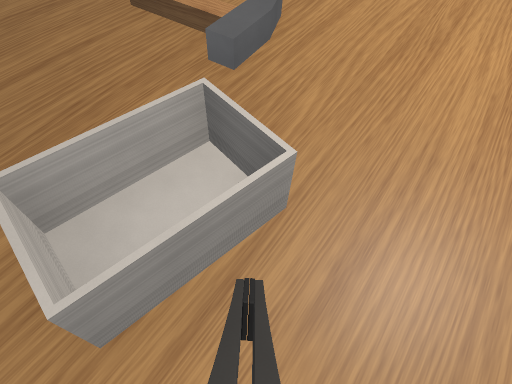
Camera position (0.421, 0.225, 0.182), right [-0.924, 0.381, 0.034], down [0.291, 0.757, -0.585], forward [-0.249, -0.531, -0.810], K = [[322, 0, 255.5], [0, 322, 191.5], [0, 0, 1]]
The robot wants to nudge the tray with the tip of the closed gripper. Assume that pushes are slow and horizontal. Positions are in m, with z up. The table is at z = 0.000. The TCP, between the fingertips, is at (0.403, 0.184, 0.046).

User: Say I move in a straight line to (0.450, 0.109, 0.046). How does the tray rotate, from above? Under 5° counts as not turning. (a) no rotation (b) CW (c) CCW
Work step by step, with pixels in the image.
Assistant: The push goes from (248, 295) to (108, 193).
In the image, it goes mostly left.
The center of mass is at (160, 202). Projected to the push's height, it's at (151, 176).
The push's line passes below the center of mass.
Pushing left, below the center of mass, turns it clockwise.
Answer: b
